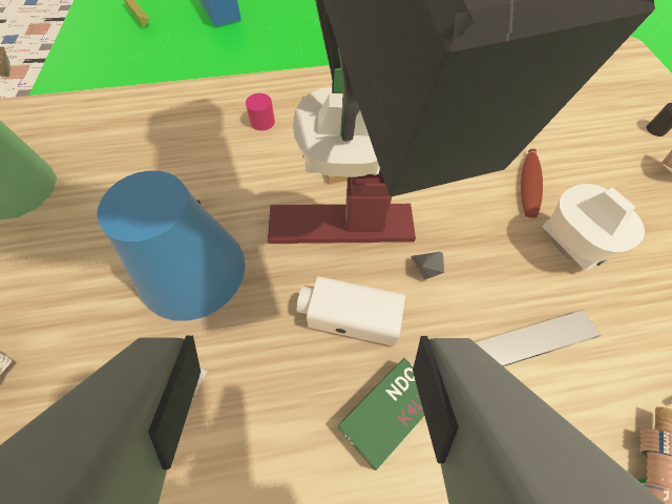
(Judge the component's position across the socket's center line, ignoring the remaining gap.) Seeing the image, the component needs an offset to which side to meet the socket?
The right
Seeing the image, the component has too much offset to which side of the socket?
The left
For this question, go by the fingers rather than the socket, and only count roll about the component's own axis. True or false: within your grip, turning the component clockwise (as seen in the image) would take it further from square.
True
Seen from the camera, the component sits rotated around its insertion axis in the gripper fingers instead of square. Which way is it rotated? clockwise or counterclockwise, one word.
clockwise
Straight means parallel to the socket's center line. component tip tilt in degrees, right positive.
-2
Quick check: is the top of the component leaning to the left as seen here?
No.
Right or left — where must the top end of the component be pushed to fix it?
It must be pushed to the left.
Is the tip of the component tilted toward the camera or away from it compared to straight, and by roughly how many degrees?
Away from the camera, 12°
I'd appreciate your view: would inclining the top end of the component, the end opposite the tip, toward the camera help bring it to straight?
No
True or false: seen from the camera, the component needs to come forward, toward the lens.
False
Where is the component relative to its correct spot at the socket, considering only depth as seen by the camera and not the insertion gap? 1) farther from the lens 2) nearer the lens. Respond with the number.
2
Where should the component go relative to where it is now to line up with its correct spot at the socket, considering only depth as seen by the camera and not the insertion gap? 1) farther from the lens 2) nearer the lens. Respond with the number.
1
